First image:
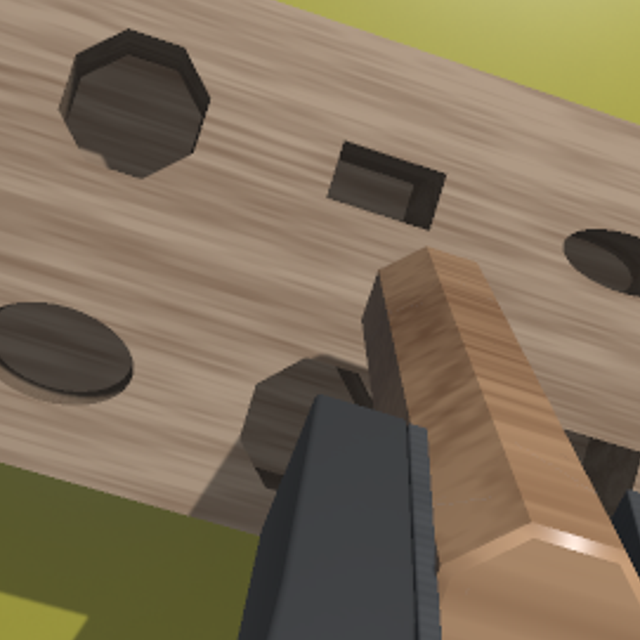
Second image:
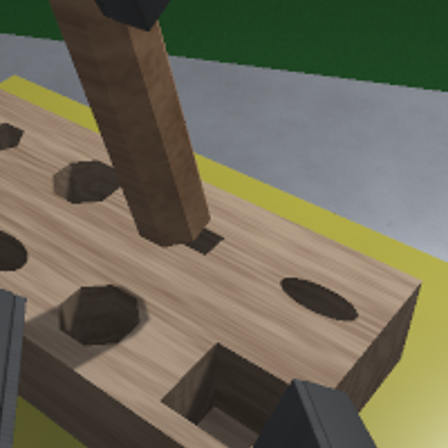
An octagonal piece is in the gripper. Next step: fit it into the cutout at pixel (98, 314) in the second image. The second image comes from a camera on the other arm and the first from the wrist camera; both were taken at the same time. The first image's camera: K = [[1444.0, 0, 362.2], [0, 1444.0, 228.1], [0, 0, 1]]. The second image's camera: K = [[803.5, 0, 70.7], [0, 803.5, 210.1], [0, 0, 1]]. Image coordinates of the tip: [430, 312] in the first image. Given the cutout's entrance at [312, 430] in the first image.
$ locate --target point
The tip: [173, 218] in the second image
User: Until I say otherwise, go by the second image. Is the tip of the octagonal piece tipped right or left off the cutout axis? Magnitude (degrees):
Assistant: Right, 11.9°
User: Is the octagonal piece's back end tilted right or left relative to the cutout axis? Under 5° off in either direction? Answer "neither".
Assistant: Left
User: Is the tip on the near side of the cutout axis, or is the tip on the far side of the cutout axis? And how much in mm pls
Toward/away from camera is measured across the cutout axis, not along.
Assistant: Far side, 12 mm
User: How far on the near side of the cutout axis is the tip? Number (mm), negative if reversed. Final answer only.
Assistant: -12
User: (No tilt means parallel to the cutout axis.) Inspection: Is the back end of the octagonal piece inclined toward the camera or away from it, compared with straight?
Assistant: The back end is inclined 9.5° toward the camera.
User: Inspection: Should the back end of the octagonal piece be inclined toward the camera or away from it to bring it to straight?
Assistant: The back end should be inclined 9.5° away from the camera.
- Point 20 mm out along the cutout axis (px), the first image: [328, 443]
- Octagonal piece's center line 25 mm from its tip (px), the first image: [445, 358]
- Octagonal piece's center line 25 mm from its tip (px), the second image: [154, 159]
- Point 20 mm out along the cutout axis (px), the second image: [94, 264]
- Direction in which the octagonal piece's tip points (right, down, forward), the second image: [0.29, 0.62, 0.73]
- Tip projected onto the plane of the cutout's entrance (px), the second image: [174, 280]
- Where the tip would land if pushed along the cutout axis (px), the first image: [400, 308]
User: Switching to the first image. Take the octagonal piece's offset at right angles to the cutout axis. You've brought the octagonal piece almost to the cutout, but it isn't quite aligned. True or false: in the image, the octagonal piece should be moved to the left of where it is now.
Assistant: True
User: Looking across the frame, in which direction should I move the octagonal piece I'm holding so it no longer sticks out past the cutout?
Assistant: To the left.
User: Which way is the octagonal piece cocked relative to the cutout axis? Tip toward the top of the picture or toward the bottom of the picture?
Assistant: Up
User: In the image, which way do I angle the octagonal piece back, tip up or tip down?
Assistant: Tip down
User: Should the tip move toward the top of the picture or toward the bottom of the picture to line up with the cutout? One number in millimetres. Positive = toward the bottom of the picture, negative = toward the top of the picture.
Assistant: +21
